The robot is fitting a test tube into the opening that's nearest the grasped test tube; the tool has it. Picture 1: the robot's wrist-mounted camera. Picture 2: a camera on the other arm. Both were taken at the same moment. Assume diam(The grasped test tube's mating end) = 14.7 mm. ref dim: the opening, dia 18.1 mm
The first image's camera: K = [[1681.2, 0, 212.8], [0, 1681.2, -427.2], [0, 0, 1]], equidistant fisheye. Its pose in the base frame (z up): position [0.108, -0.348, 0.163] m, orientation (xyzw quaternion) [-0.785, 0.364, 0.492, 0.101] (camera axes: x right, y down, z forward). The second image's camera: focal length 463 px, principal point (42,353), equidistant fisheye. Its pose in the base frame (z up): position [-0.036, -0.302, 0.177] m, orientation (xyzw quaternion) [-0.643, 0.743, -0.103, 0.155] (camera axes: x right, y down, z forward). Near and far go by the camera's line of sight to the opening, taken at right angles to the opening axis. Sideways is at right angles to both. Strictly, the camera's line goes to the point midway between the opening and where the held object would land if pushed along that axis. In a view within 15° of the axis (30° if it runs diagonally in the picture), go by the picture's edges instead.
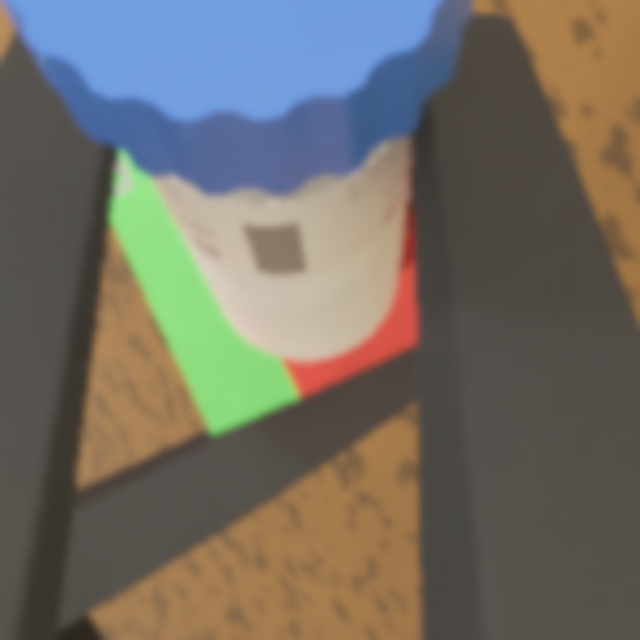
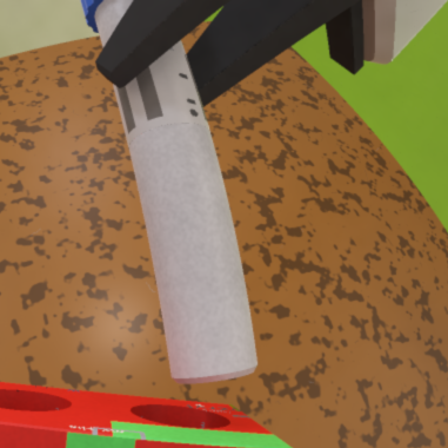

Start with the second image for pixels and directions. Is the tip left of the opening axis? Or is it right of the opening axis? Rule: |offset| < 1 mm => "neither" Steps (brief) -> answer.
Tip at (215,376), opening at (180,415)
Gap along the axis ≈ 7.9 mm
Pushed straight in, it lands at (208,422)
Its miss has a component of 29.1 px right
Scale that way ≈ 5.71 px/mm
Offset = 29.1 / 5.71 = 5.1 mm
=> right
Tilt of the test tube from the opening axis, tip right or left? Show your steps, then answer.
Tip at (215,376)
50 mm back along its center line: (158,98)
If it were straight, that would be at (229,93)
The difference has a component of 71.7 px left
At about 5.54 px/mm, that's 71.7 / 5.54 = 12.9 mm
Its back end leans asin(12.9 / 50) = 15° that way, so its tip points right
=> right
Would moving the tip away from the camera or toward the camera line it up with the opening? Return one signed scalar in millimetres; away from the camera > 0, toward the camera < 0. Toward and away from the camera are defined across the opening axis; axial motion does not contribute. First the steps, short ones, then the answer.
Tip at (215,376), opening at (180,415)
Gap along the axis ≈ 7.9 mm
Pushed straight in, it lands at (208,422)
Its miss has a component of 3.6 px toward the camera
Scale that way ≈ 1.16 px/mm
Offset = 3.6 / 1.16 = 3.1 mm
=> 3.1
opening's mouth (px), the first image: (327,201)
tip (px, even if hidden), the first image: (306,273)
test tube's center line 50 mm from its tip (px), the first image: (275,115)
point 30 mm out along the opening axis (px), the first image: (342,219)
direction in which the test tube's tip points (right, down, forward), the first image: [0.08, 0.55, 0.83]
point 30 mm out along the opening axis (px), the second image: (197,243)
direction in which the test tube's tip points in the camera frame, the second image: [0.16, 0.99, 0.01]
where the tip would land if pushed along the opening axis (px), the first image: (304,265)
